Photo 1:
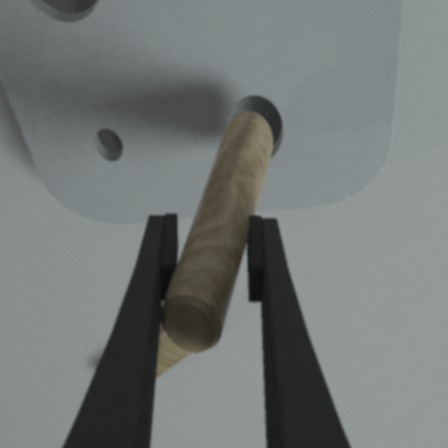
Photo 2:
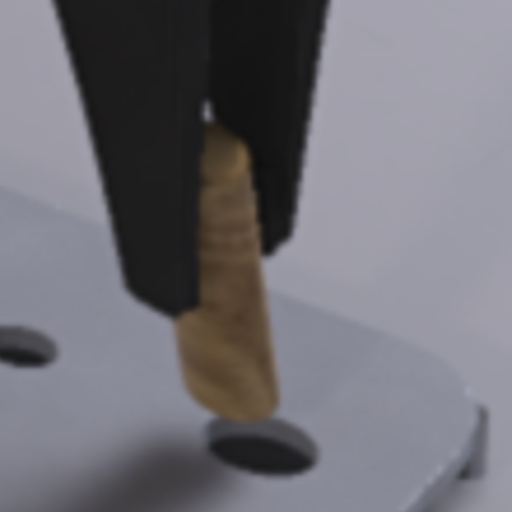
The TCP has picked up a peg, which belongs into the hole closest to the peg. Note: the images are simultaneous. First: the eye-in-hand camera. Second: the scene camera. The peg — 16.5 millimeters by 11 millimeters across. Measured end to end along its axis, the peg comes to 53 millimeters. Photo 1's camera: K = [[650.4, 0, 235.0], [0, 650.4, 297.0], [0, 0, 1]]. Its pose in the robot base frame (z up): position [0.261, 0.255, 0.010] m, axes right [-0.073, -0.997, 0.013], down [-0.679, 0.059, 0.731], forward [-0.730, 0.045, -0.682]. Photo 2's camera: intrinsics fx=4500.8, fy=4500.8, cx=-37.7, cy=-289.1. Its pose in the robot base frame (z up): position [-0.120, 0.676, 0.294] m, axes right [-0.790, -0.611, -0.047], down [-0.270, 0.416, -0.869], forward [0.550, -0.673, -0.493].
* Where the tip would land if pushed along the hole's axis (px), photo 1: (248, 116)
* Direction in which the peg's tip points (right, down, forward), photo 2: [0.13, 0.73, 0.66]
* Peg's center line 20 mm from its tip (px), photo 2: (218, 299)
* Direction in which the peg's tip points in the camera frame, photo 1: [0.21, -0.77, 0.61]
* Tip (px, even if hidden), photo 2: (231, 389)
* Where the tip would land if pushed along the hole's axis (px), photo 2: (232, 440)
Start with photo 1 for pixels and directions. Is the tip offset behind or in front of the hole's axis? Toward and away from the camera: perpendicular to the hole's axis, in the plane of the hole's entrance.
In front
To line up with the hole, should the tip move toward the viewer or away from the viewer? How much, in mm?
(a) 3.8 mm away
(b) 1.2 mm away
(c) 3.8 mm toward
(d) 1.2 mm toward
a
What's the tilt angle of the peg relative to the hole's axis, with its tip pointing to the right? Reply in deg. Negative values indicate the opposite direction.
13
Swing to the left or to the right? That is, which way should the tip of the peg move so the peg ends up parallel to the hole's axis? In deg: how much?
Left, 13°
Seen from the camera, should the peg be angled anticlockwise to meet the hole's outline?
Yes
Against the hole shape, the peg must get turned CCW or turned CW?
CCW
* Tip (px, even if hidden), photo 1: (249, 139)
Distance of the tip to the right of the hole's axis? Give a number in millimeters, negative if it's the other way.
-1.6
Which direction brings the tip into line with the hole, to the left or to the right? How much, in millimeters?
Right, 1.6 mm
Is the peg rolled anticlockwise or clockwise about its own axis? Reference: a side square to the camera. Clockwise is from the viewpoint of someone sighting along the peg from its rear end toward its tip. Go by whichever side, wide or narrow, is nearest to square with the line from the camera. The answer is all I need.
Anticlockwise
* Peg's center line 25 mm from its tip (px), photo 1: (224, 217)
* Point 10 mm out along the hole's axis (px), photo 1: (257, 155)
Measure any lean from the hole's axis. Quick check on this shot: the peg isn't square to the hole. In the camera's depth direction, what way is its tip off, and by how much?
Toward the camera, 4°
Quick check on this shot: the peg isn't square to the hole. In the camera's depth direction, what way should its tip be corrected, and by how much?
Away from the camera, 4°
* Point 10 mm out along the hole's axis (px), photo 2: (259, 389)
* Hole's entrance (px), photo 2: (260, 444)
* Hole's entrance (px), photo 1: (255, 130)
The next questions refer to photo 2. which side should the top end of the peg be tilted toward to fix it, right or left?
right
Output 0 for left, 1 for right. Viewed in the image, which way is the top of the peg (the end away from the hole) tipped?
0
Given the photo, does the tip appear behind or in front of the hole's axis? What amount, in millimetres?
Behind, 1.0 mm
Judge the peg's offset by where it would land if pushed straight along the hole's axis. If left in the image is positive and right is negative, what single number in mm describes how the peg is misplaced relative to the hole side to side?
+4.0 mm
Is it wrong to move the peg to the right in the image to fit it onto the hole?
No
